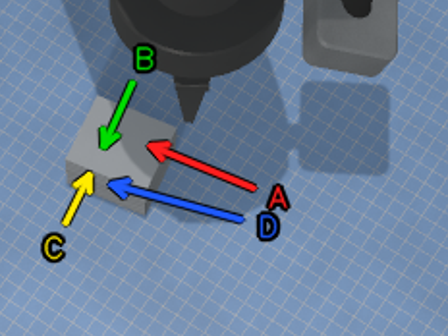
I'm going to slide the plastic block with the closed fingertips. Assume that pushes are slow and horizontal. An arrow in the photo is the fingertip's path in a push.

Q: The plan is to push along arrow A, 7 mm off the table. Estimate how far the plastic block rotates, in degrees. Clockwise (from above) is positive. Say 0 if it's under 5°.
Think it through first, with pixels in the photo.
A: The push goes from (253, 188) to (150, 145).
In the photo, it goes mostly left.
The center of mass is at (121, 155). Projected to the push's height, it's at (121, 162).
The push's line passes above the center of mass.
Pushing left, above the center of mass, turns it counterclockwise.
Answer: -23
